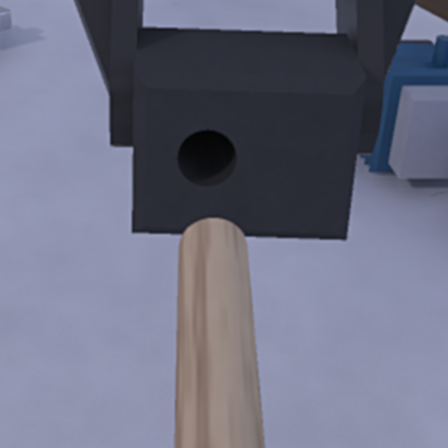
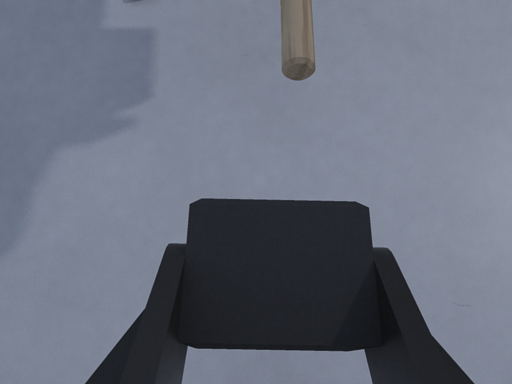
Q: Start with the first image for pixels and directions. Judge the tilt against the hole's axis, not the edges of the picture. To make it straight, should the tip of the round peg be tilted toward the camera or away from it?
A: The tip should be tilted 3° away from the camera.

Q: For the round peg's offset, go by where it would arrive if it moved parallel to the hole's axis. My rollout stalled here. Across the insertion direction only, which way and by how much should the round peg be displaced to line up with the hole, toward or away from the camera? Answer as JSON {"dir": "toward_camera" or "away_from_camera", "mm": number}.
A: {"dir": "away_from_camera", "mm": 2.5}

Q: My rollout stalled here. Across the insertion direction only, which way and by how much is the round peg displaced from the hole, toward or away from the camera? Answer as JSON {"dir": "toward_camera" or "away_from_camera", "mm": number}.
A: {"dir": "toward_camera", "mm": 2.5}

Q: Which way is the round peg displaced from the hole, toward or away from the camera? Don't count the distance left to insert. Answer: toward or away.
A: toward
